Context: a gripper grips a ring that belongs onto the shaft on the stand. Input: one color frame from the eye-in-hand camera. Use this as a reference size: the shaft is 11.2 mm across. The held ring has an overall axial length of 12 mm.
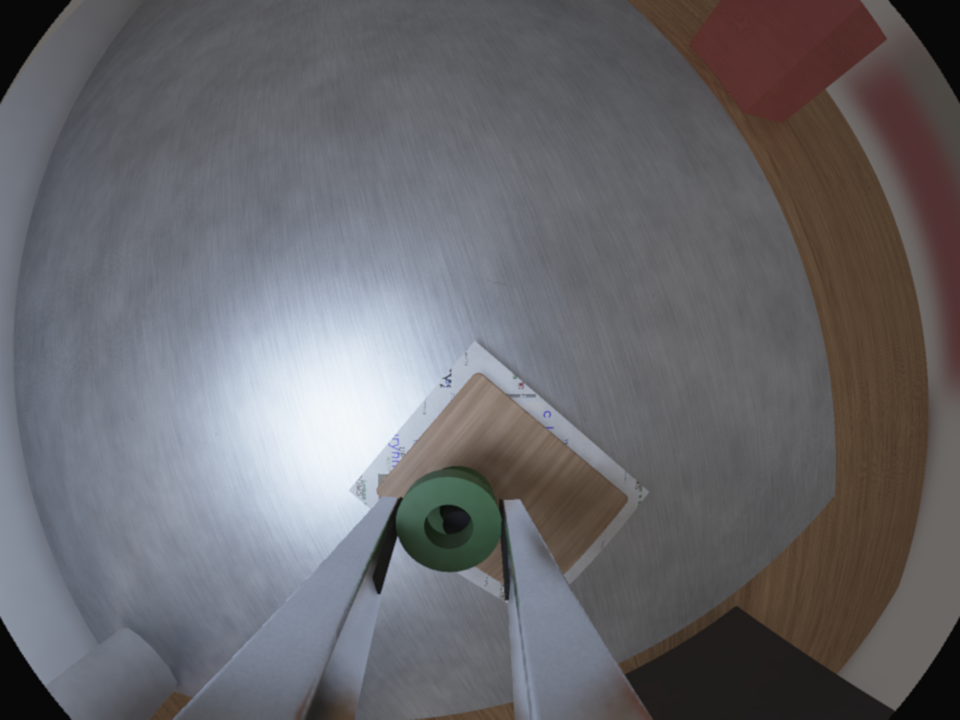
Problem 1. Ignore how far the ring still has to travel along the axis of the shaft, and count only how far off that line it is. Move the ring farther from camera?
Yes
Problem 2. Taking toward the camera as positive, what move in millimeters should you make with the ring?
-7.2 mm
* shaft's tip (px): (458, 525)
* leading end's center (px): (449, 514)
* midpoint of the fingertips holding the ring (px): (450, 506)
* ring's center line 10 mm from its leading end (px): (448, 524)
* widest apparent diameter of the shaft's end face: 32 px
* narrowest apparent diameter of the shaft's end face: 28 px
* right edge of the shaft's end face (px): (474, 525)
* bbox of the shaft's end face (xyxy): [442, 511, 474, 539]
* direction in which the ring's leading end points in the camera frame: [-0.08, 0.12, 0.99]
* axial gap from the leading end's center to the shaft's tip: 6.9 mm
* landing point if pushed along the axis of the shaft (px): (449, 507)
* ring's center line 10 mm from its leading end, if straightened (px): (448, 526)
